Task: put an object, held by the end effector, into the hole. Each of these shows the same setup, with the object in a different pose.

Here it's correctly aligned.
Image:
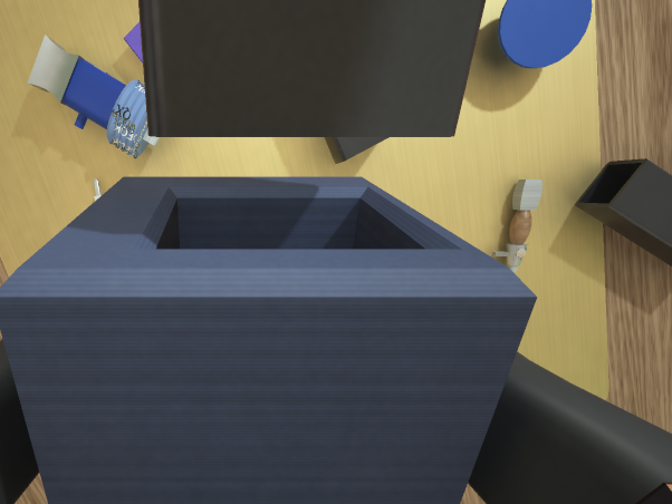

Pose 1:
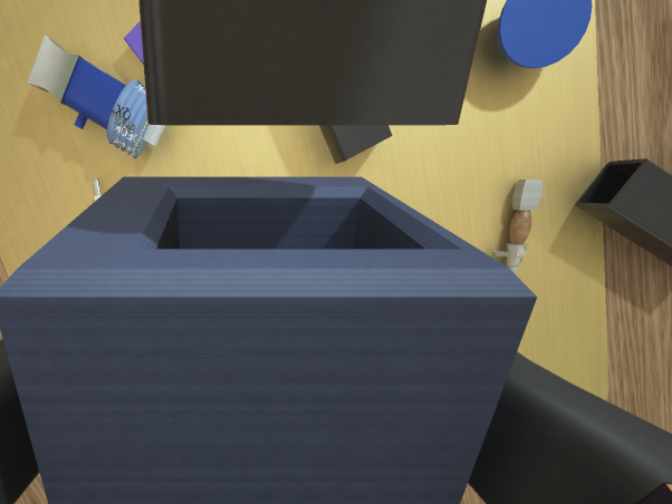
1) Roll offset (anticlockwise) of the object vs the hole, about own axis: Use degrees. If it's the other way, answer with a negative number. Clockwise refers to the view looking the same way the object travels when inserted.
0
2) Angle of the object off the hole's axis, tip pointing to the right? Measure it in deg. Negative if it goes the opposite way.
0
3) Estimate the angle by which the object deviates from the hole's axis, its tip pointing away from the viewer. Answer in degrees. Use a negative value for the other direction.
0
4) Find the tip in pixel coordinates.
[285, 116]
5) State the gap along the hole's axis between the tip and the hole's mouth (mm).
11

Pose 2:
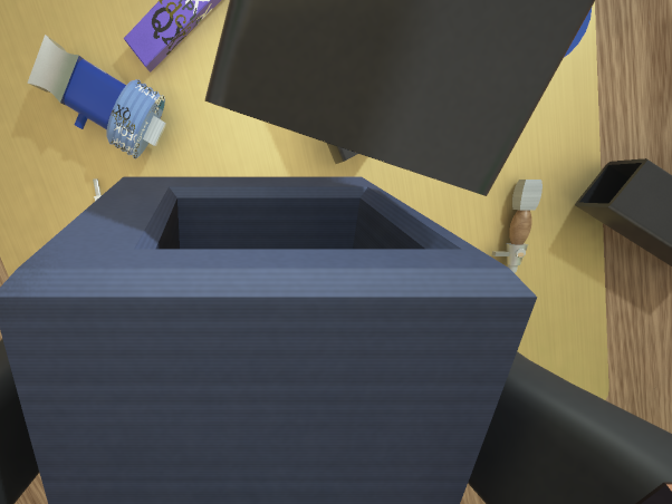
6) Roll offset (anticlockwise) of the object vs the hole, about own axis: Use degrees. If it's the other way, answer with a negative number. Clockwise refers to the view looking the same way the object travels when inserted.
-2
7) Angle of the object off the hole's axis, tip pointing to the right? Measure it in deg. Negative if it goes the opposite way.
-16
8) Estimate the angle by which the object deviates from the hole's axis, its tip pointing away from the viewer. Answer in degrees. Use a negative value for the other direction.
-5
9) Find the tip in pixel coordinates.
[325, 142]
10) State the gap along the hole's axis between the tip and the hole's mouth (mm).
8

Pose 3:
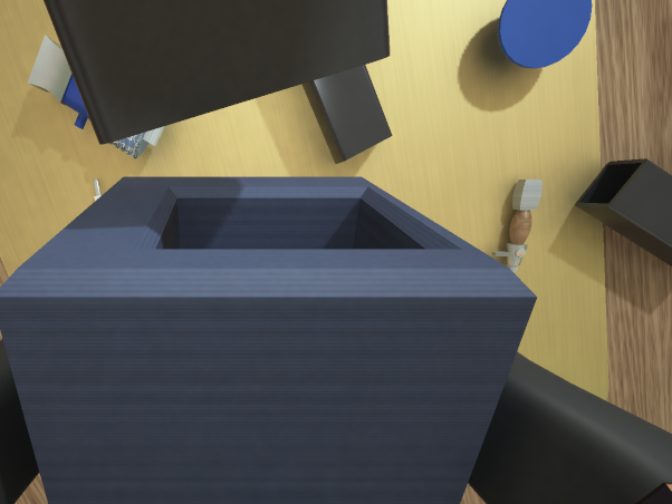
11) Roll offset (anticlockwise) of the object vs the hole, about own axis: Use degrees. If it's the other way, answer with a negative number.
3
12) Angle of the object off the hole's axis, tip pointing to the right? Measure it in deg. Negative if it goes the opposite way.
15
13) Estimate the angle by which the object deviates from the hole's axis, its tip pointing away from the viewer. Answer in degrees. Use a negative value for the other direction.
5
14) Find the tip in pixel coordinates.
[230, 93]
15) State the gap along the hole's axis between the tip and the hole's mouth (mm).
14

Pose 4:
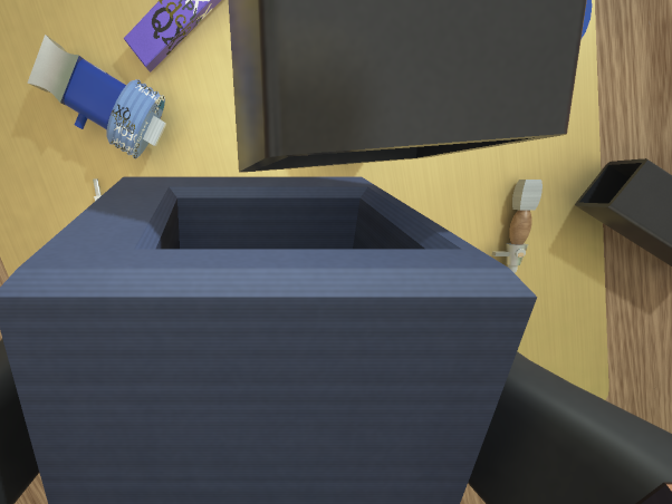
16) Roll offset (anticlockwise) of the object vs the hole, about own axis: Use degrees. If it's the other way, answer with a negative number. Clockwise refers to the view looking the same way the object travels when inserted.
4
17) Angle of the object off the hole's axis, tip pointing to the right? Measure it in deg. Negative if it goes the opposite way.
7
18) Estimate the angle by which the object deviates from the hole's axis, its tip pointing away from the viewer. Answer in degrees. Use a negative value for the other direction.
-10
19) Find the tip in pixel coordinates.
[366, 157]
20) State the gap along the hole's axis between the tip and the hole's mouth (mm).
7
